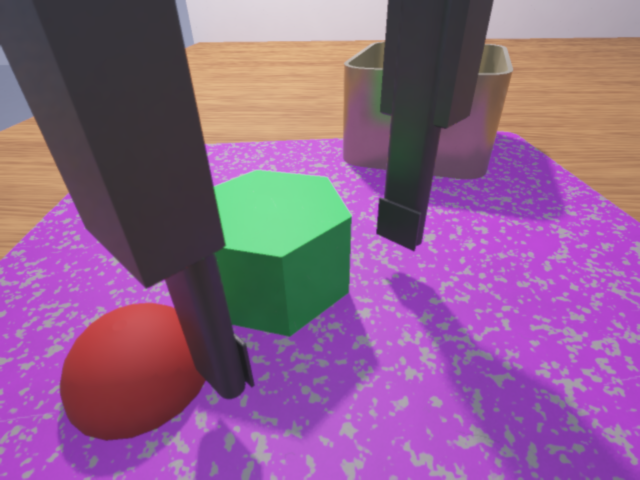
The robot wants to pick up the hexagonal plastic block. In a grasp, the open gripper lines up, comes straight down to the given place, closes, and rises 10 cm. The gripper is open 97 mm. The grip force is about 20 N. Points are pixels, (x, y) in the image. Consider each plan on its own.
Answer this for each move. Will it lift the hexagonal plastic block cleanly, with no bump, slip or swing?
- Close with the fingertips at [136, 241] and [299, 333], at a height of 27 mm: No.
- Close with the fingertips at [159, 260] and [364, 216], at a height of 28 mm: Yes.
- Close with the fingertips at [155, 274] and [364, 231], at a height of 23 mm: Yes.
